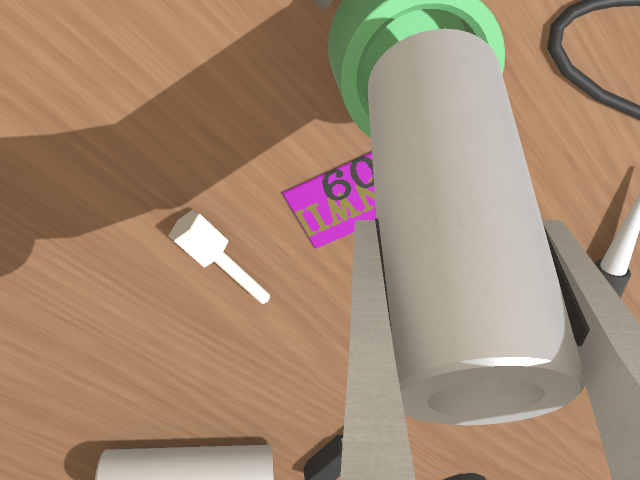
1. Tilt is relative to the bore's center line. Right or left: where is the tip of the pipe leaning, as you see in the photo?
right

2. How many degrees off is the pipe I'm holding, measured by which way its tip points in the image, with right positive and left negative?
6°

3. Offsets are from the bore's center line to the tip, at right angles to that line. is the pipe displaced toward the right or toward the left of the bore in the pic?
toward the left

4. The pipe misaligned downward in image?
No

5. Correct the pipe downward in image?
Yes

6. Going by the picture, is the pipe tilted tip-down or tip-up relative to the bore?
tip-up

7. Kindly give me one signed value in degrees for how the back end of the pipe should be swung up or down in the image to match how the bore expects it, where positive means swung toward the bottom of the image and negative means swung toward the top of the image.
-19°
